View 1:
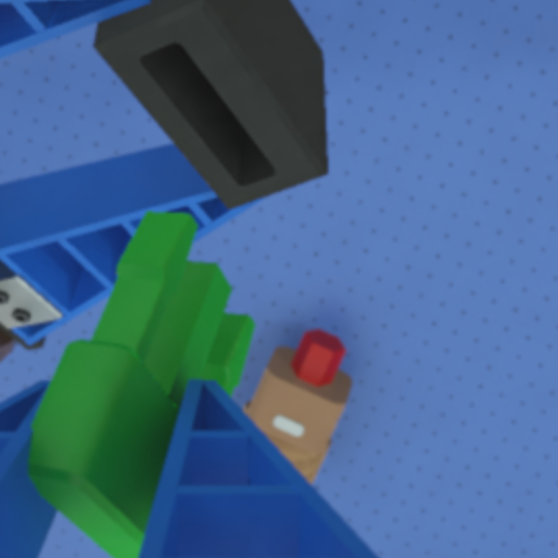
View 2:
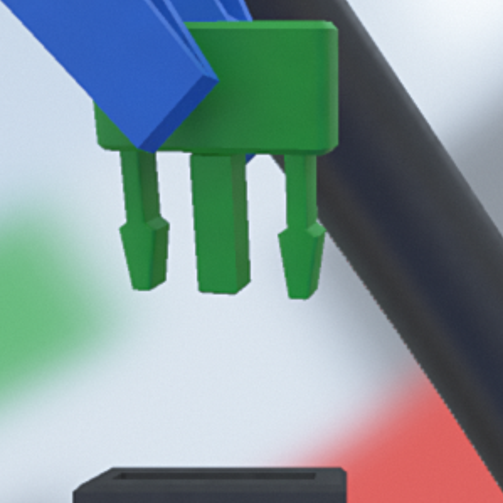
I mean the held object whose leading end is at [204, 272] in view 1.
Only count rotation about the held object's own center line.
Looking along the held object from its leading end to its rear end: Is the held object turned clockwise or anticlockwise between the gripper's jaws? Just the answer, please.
clockwise
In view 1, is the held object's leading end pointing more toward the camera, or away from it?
away
